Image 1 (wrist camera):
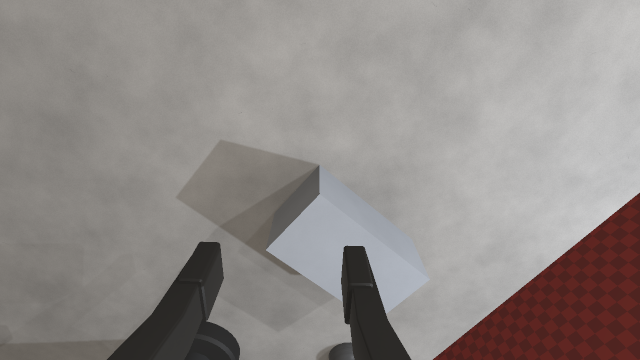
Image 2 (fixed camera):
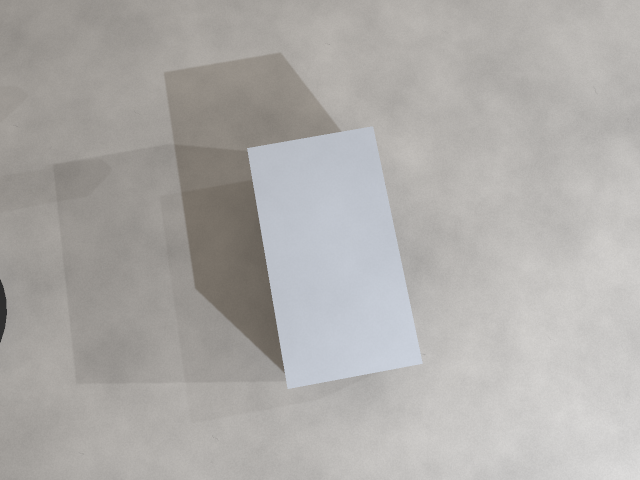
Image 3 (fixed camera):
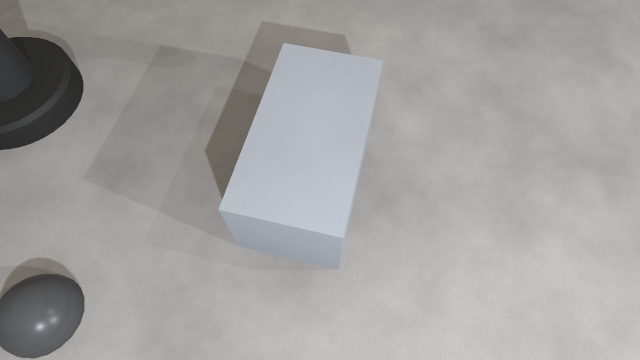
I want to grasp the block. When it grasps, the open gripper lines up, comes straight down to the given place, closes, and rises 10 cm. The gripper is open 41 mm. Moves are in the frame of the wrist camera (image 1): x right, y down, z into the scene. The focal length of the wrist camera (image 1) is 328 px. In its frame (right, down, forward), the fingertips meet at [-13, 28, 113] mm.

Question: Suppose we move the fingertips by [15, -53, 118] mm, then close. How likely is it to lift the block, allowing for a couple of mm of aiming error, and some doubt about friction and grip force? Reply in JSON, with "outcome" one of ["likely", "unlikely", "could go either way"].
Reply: {"outcome": "unlikely"}

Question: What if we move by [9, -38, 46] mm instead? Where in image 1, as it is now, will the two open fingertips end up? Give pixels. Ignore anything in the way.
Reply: [269, 158] and [354, 160]

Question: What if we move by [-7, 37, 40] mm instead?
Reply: [232, 318] and [320, 320]

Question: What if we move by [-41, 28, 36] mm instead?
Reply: [155, 303] and [246, 305]

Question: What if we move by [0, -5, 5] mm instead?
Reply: [226, 244] and [341, 247]

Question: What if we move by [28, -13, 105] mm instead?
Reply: [311, 202] and [373, 204]

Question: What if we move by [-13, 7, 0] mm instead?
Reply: [183, 280] and [303, 283]

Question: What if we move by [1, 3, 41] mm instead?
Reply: [250, 245] and [338, 247]

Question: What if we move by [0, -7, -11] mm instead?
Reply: [211, 247] and [344, 251]
